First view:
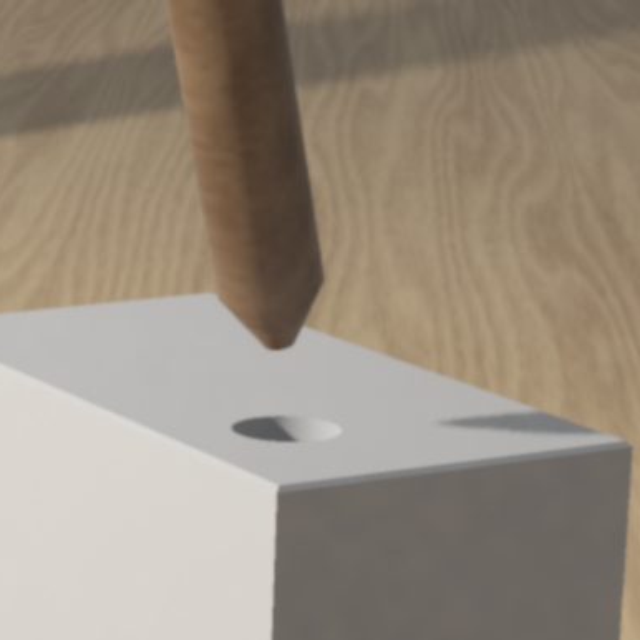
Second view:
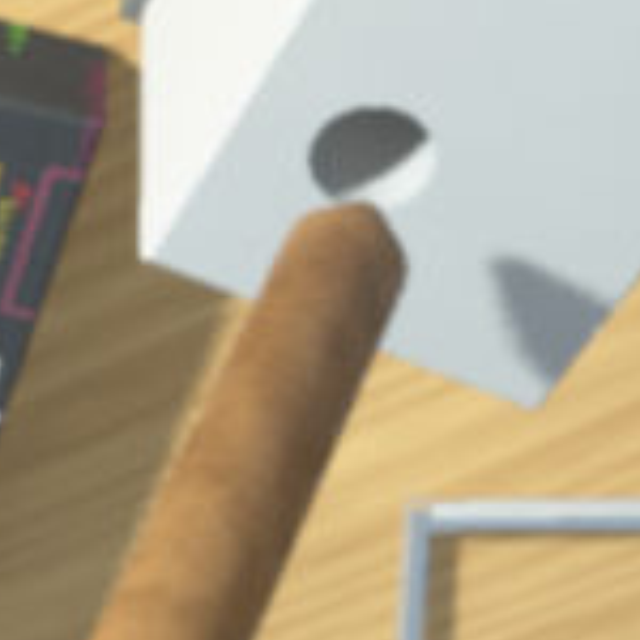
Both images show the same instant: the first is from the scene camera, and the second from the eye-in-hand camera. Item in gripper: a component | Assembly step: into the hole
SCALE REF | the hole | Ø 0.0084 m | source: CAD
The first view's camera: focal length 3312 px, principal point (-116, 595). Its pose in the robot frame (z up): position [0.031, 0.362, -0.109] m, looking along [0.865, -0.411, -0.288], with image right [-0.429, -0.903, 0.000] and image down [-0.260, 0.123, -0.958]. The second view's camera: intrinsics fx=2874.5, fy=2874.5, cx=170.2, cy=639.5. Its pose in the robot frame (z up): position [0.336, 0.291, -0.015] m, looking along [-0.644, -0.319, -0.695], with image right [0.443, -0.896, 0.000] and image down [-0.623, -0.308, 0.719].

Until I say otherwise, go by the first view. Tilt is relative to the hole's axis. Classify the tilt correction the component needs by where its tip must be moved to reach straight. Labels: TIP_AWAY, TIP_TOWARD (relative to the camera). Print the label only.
TIP_TOWARD
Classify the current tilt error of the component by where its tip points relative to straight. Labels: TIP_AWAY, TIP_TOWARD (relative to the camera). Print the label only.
TIP_AWAY
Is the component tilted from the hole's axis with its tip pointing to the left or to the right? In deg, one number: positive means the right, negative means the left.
+10
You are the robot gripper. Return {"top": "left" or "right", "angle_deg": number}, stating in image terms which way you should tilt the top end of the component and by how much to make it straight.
{"top": "right", "angle_deg": 10}
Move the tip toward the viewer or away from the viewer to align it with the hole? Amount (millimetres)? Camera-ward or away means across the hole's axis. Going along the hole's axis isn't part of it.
Away, 0.4 mm
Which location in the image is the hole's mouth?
(286, 428)
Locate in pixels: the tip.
(279, 343)
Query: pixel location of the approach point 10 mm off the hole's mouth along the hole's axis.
(290, 299)
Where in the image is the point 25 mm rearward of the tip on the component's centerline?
(230, 35)
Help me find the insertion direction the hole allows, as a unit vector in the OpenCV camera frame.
[0.00, 0.96, 0.29]
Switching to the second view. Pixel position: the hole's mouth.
(371, 158)
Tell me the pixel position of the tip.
(365, 216)
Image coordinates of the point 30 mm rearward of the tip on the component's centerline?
(229, 517)
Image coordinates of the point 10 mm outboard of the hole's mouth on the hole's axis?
(379, 253)
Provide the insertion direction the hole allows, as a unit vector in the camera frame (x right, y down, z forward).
[0.00, -0.72, 0.70]
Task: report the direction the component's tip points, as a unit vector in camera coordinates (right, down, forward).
[0.31, -0.67, 0.67]
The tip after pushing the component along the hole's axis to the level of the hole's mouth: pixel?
(361, 153)
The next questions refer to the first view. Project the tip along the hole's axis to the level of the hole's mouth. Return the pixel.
(276, 429)
